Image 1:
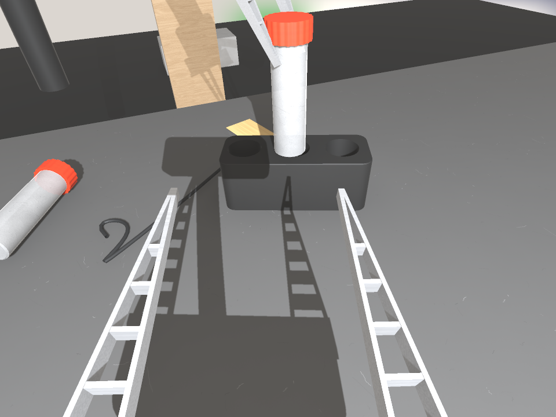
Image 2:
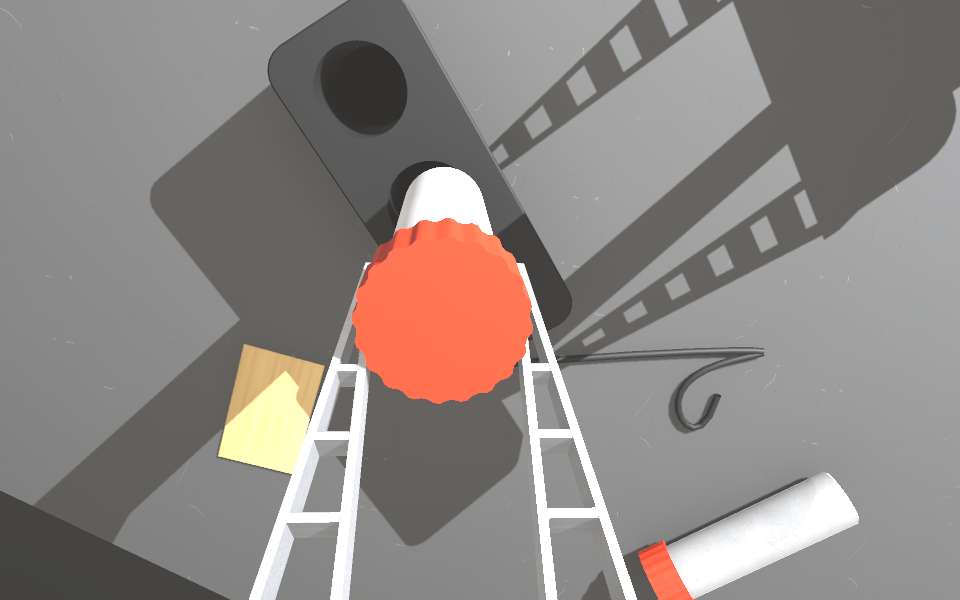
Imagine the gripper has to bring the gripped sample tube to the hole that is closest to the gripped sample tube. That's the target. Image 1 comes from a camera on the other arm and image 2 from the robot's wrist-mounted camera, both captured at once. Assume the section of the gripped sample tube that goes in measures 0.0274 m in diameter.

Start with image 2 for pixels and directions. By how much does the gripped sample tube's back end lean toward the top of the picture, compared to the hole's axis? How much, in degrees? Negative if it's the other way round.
0
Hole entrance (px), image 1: (292, 147)
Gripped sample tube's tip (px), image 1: (289, 149)
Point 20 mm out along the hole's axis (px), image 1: (292, 127)
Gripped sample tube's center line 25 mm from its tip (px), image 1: (289, 123)
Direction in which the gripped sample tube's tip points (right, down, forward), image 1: [0.03, 0.76, 0.65]
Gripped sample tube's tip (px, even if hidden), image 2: (444, 206)
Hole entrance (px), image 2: (431, 205)
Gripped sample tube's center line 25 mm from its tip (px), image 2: (443, 223)
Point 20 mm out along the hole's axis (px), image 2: (430, 218)
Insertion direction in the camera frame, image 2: [-0.05, -0.35, 0.93]
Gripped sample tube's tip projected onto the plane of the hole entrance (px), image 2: (444, 206)
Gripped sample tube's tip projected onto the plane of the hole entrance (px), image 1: (289, 149)
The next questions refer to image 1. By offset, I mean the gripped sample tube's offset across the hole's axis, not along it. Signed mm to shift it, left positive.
-2.7 mm
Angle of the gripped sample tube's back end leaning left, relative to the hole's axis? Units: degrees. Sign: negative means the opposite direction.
0
